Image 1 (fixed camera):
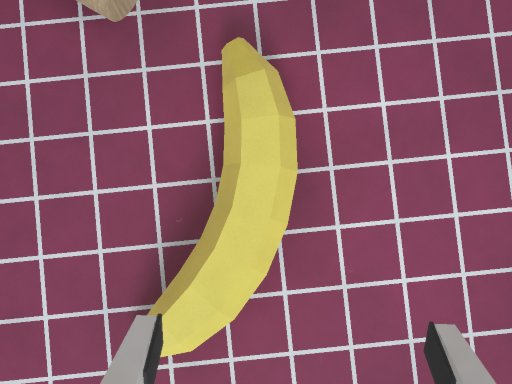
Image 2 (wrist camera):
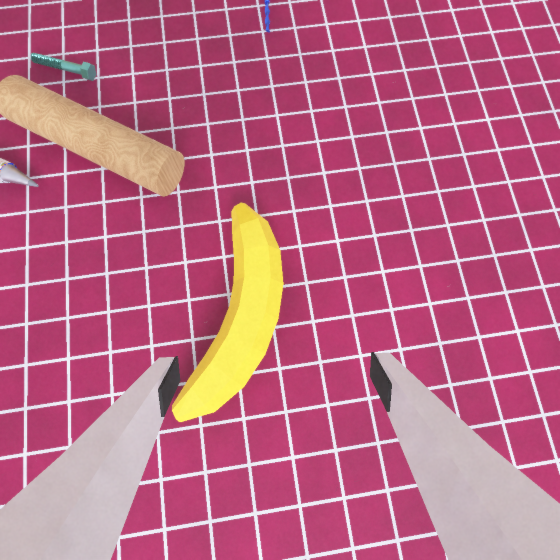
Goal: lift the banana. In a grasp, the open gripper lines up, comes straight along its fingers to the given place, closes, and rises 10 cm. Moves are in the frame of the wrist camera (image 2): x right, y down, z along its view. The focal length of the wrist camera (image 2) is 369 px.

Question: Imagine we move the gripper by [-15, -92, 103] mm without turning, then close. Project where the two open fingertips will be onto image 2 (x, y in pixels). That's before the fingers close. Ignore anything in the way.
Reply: [197, 199] and [311, 197]

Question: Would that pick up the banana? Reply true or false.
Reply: false

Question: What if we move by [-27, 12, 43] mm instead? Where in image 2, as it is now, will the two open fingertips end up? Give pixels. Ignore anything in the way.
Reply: [150, 371] and [299, 367]

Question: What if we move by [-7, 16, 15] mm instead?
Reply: [173, 396] and [347, 392]

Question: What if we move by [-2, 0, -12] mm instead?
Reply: [164, 375] and [371, 371]
